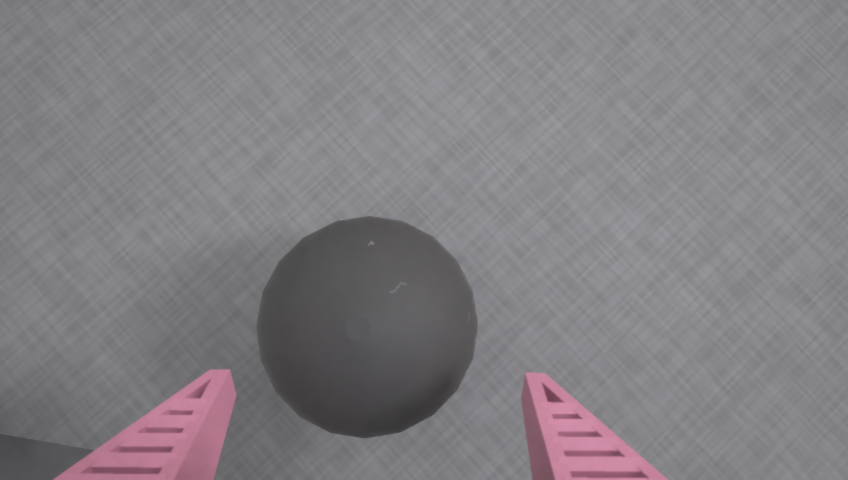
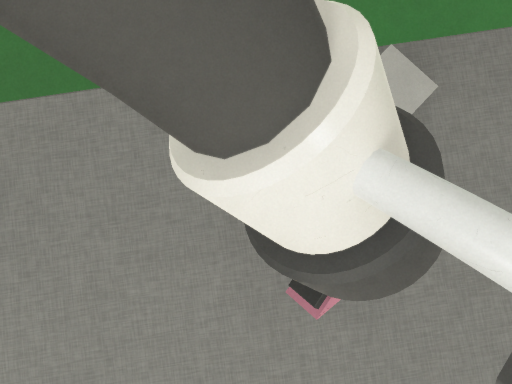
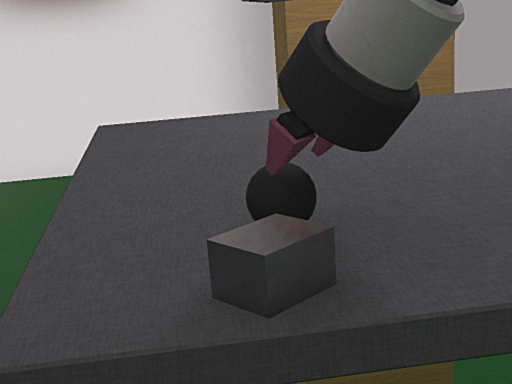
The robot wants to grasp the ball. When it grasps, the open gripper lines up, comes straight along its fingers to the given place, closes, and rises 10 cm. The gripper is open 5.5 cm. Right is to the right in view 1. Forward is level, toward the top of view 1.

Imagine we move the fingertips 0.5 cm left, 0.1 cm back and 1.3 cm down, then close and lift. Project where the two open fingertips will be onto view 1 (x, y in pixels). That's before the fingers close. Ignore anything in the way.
(231, 376) and (490, 379)

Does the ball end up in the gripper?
No.
